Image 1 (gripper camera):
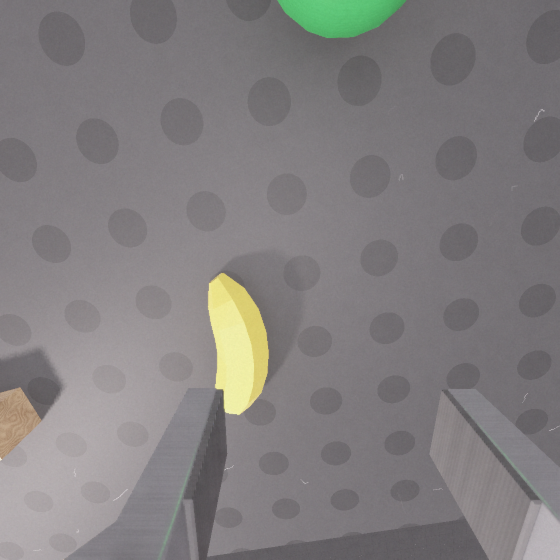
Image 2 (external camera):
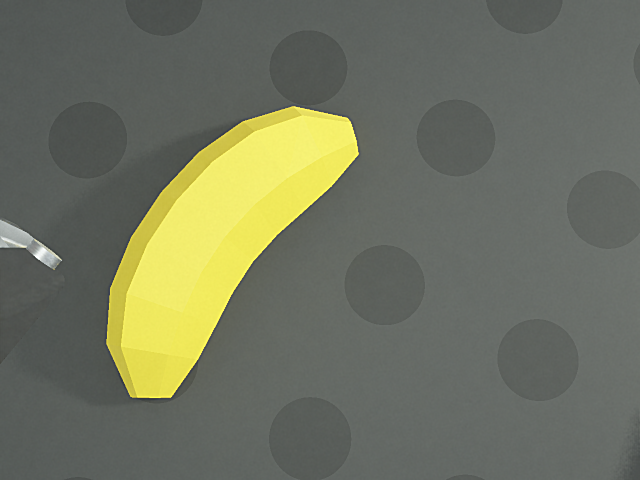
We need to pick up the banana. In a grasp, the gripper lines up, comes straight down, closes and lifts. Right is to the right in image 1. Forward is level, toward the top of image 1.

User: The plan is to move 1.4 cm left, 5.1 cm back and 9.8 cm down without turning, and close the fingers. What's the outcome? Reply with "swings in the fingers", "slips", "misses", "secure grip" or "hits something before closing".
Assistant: hits something before closing
